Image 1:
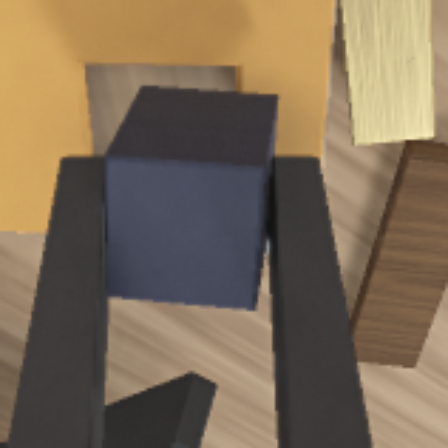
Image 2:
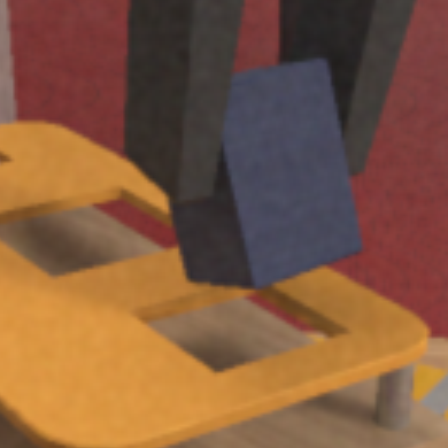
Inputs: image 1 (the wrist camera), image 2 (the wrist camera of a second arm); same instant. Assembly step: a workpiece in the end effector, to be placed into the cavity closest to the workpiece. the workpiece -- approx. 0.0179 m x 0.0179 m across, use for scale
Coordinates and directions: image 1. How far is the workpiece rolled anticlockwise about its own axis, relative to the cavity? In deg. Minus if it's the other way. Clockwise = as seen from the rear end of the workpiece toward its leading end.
-1
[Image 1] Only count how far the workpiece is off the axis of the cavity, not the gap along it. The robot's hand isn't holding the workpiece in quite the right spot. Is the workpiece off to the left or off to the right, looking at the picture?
It's off to the right.
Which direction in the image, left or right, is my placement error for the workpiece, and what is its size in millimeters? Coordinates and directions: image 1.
Right, 6.5 mm
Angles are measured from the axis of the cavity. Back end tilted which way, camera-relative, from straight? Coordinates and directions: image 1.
Toward the camera.
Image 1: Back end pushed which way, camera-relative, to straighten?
Away from the camera.
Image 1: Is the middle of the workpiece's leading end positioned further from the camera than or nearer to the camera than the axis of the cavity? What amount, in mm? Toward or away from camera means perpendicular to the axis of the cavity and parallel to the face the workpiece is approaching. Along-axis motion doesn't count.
1.5 mm nearer
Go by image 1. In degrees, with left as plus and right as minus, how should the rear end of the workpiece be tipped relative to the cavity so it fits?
-6°
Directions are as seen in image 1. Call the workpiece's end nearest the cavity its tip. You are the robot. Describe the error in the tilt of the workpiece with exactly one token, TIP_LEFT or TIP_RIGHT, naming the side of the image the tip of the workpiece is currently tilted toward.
TIP_RIGHT
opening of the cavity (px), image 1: [161, 130]
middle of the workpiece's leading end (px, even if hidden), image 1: [207, 153]
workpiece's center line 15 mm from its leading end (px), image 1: [193, 198]
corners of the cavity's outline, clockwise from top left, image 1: [83, 68], [235, 70], [233, 187], [94, 185]
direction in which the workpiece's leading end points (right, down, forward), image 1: [0.13, -0.42, 0.90]
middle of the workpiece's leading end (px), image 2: [273, 268]
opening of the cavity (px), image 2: [237, 321]
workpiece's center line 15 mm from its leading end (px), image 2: [250, 160]
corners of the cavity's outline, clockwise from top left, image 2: [136, 312], [254, 280], [341, 330], [218, 368]
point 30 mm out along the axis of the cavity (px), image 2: [241, 103]
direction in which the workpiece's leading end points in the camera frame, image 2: [0.22, 0.92, 0.33]
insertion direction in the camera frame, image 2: [-0.02, 0.85, 0.52]
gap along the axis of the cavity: 6.0 mm
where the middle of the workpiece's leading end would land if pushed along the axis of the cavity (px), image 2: [272, 308]
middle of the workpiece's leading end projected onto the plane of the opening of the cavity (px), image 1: [209, 126]
